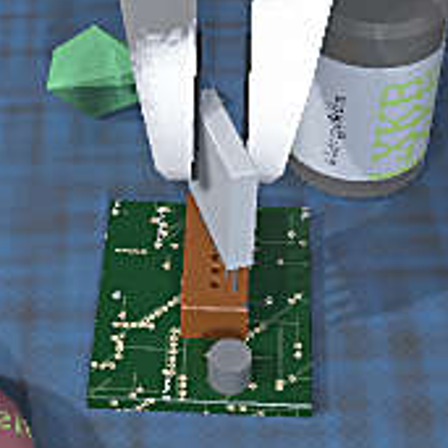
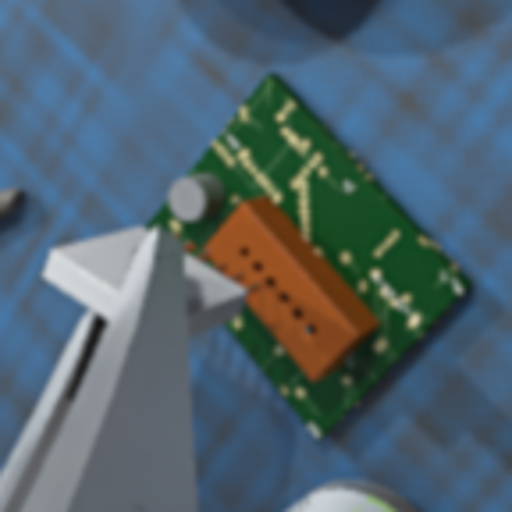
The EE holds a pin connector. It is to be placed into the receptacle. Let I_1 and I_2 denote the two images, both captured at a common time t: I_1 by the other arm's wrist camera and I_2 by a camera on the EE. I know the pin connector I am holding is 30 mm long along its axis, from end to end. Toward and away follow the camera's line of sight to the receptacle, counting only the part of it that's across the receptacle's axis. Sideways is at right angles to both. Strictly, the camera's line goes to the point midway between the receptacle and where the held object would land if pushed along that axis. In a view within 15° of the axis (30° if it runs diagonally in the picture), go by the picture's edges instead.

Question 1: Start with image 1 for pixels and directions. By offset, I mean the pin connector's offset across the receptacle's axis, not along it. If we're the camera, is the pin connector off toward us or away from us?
toward us
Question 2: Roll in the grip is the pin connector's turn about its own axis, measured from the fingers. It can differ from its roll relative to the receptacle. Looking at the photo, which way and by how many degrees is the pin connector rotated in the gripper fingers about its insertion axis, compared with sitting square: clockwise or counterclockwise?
counterclockwise, 20°
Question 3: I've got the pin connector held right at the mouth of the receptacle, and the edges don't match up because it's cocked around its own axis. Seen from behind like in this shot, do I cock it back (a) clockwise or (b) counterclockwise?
a
